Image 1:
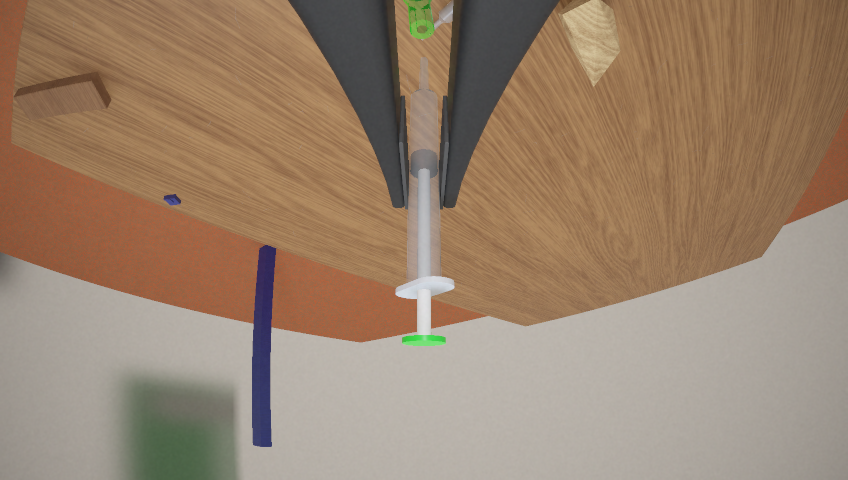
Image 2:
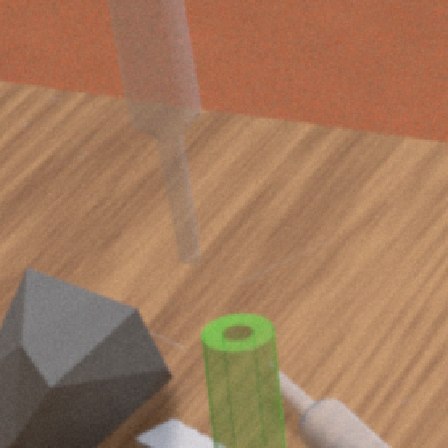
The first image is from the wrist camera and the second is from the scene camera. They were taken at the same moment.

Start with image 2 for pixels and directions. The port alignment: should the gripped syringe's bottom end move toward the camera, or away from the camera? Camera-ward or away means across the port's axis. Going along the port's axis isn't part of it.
Away

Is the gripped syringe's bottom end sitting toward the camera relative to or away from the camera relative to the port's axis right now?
Toward

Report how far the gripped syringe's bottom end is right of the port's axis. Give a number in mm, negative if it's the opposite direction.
-5.5

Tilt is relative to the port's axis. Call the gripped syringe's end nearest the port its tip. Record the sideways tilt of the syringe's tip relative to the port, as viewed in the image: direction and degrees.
Right, 3°

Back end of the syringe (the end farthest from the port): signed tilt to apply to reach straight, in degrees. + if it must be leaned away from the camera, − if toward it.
-3°
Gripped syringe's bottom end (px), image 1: (424, 59)
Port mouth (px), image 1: (422, 29)
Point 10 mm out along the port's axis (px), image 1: (423, 42)
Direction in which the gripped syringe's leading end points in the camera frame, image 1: [0.00, -0.92, 0.39]
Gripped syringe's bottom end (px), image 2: (190, 259)
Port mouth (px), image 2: (237, 332)
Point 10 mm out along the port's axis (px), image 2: (231, 272)
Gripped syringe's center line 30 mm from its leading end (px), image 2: (156, 65)
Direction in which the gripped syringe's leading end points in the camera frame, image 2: [0.17, 0.90, 0.41]
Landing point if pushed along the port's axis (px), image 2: (200, 344)
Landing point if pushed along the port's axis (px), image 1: (421, 40)
